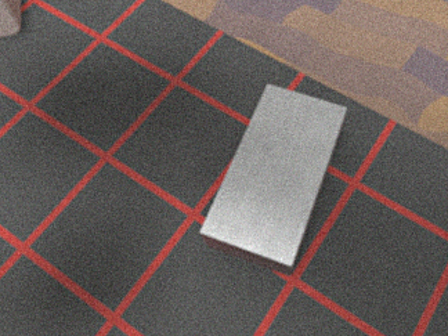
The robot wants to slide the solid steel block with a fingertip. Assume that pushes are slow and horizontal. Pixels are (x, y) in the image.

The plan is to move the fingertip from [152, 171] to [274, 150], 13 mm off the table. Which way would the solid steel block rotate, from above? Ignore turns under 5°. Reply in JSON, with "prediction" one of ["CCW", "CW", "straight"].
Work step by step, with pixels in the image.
In the image, it goes mostly right.
The center of mass is at [278, 175].
The push's line passes above the center of mass.
Pushing right, above the center of mass, turns it clockwise.
Answer: {"prediction": "CW"}
